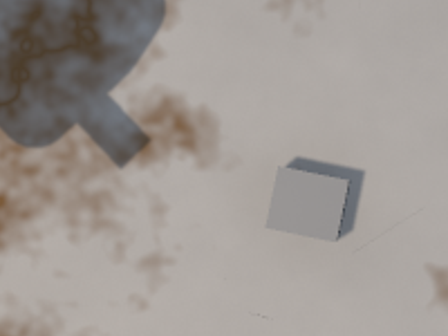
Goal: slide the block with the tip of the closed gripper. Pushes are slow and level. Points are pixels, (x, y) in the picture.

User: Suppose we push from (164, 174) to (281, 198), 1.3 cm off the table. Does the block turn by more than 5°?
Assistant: No.
